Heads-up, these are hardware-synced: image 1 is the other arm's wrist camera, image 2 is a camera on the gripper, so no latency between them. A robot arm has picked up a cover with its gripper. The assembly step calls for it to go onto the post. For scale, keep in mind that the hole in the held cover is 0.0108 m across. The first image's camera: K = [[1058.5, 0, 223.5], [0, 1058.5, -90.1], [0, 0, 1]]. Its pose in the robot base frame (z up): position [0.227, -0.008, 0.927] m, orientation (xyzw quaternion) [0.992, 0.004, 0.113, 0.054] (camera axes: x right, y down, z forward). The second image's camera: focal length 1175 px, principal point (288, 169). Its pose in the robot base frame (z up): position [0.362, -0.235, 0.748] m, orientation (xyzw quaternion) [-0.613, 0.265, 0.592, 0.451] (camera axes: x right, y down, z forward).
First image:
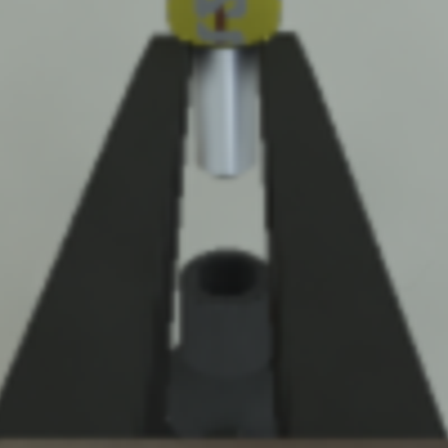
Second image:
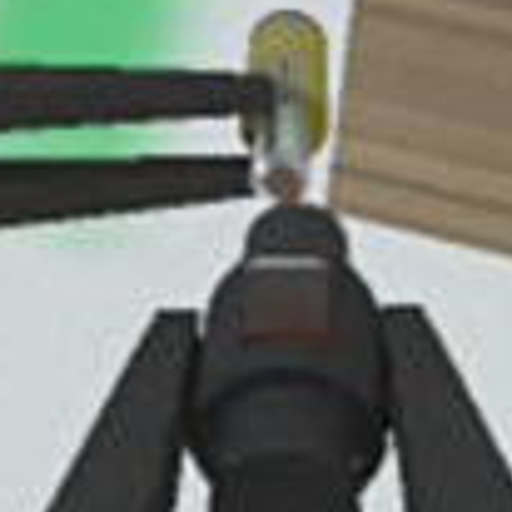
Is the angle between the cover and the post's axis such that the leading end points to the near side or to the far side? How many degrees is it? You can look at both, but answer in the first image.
far side, 1°
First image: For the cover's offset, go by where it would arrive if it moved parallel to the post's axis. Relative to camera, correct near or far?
Near
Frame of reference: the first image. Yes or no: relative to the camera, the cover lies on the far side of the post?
Yes
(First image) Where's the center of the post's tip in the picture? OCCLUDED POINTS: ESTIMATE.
(226, 167)
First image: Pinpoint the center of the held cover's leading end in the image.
(226, 276)
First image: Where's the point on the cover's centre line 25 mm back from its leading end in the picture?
(227, 400)
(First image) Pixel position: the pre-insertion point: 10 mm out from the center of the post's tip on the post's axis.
(226, 223)
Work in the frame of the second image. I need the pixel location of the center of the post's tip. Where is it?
(281, 182)
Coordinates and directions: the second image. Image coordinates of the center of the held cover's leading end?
(296, 246)
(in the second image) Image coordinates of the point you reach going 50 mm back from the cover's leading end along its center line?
(286, 464)
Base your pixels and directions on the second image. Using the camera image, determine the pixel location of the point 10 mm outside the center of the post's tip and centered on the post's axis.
(279, 209)
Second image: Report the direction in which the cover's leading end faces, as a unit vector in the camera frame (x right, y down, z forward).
[0.03, -0.43, 0.90]
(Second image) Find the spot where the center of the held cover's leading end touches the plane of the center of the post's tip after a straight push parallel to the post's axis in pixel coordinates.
(297, 183)
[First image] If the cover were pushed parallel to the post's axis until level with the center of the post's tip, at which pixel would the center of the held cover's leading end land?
(224, 158)
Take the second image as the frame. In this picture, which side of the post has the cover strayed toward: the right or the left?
It has strayed toward the right.
